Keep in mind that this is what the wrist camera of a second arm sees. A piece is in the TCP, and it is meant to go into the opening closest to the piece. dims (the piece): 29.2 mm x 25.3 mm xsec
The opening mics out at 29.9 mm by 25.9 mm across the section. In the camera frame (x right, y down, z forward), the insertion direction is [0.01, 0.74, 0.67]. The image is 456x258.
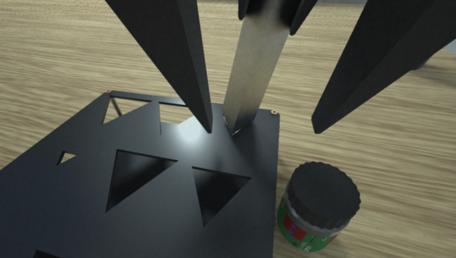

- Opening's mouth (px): (236, 121)
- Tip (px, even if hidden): (235, 122)
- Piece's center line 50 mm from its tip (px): (253, 66)
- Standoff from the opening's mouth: 3 mm
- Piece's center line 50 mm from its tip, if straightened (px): (236, 65)
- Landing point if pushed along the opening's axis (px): (235, 125)
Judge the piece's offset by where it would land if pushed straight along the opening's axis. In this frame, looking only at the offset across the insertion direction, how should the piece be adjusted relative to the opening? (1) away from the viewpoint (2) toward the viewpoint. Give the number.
1
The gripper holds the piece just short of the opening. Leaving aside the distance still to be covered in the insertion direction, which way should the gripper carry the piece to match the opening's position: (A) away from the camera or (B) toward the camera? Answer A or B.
A
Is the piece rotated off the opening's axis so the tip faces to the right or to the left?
Left
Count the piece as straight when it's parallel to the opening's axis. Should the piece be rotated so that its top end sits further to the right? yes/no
no
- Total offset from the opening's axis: 5 mm
